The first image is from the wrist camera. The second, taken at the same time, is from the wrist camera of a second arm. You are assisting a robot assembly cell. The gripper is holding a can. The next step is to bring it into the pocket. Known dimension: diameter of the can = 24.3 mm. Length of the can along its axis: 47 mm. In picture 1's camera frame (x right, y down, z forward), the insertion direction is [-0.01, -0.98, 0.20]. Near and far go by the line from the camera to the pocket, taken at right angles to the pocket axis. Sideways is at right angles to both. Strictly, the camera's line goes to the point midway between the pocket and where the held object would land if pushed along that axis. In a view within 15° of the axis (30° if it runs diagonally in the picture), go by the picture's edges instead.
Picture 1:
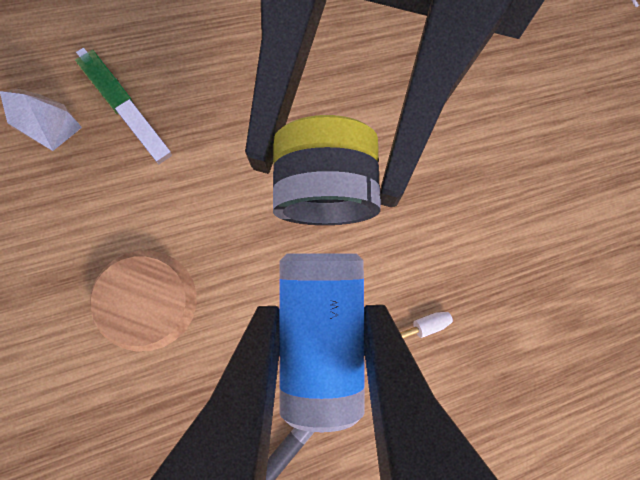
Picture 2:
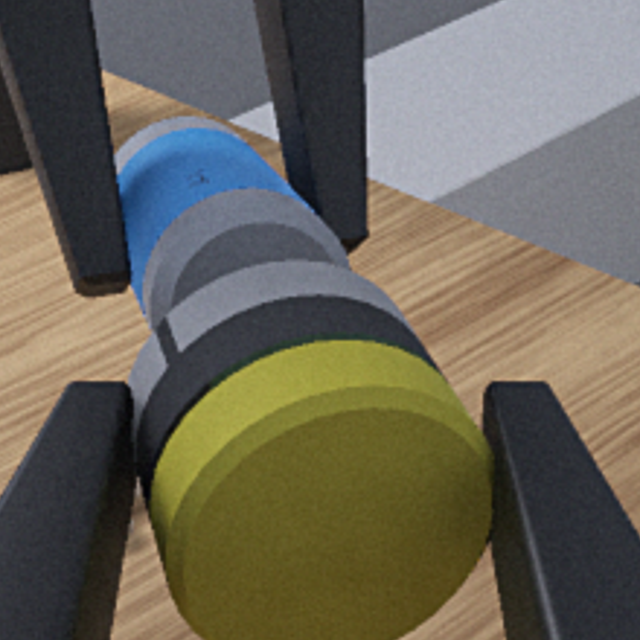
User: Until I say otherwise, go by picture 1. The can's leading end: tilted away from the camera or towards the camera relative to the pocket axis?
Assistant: Towards
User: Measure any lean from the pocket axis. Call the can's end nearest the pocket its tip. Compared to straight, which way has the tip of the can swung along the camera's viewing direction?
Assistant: Toward the camera
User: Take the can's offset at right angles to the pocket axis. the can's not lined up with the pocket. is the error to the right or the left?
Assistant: to the left
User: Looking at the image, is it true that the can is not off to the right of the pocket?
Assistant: Yes
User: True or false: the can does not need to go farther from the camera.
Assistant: False
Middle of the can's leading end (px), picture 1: [321, 253]
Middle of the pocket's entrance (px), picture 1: [326, 212]
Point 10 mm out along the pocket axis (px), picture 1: [327, 245]
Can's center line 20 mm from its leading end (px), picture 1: [321, 323]
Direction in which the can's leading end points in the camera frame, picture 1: [0.00, -1.00, 0.02]
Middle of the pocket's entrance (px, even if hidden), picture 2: [273, 393]
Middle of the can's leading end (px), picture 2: [257, 307]
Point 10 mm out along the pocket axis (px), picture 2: [250, 342]
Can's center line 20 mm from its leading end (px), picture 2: [220, 252]
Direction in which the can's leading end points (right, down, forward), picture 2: [0.27, 0.26, -0.93]
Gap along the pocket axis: 13 mm
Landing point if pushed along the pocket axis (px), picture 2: [288, 370]
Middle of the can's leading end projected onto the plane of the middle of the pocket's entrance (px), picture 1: [321, 210]
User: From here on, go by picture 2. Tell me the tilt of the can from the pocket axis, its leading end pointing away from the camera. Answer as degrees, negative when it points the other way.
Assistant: -9.8
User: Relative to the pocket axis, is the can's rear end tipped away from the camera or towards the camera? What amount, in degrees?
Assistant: 9.8 degrees away
